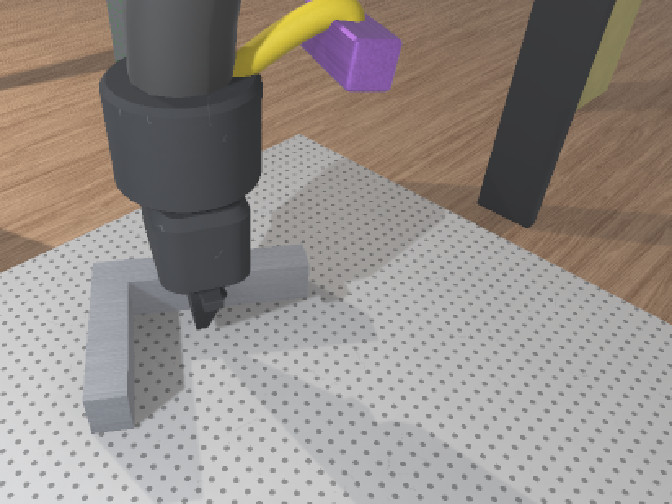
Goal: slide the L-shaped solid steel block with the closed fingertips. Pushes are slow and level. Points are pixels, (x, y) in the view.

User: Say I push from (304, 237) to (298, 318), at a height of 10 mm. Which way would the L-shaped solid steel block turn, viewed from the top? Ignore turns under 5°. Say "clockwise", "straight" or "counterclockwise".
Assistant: clockwise
